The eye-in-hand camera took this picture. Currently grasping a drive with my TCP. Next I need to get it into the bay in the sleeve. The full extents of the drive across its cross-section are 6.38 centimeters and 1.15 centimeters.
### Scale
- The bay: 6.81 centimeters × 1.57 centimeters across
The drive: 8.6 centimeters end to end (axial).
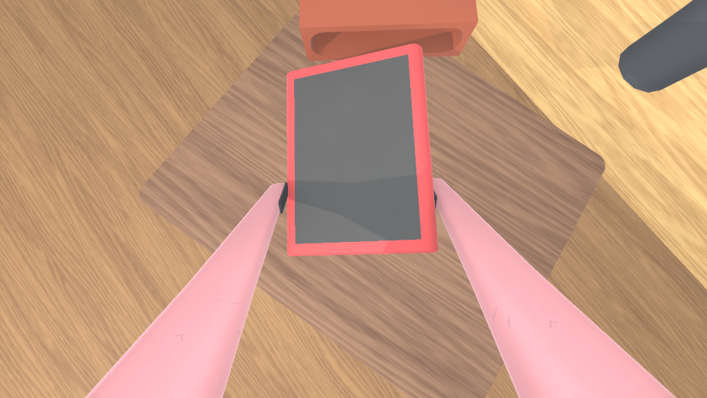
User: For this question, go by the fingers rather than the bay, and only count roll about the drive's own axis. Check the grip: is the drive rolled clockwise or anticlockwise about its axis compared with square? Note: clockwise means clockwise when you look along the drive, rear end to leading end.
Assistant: Anticlockwise

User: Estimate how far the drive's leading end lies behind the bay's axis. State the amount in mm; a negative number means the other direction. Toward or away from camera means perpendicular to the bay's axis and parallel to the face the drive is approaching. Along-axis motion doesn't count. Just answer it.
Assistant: 2.2

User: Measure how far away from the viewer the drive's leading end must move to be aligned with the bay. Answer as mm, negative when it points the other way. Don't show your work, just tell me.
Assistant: -2.2

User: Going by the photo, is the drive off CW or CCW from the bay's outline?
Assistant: It's off 16.7° CCW.

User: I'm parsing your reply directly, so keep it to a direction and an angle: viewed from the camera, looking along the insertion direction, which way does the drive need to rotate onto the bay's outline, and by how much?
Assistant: clockwise 16.7°

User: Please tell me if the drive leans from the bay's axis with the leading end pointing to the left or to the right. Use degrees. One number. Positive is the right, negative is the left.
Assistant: -0.1

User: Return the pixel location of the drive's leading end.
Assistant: [351, 64]

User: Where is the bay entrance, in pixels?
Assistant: [386, 43]

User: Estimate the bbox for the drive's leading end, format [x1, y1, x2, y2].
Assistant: [289, 44, 420, 81]

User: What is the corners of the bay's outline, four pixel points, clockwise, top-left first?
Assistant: [308, 32], [467, 27], [454, 51], [313, 56]

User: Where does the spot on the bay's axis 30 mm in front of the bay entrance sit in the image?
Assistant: [389, 105]

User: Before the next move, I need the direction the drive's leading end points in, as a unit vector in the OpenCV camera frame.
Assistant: [-0.04, -0.99, 0.15]

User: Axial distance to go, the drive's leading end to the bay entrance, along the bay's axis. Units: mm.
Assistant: 7.7 mm

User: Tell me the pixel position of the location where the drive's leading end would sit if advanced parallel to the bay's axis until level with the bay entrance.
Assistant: [350, 49]

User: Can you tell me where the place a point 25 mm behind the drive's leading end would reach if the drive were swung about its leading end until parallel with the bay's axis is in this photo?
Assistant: [353, 116]
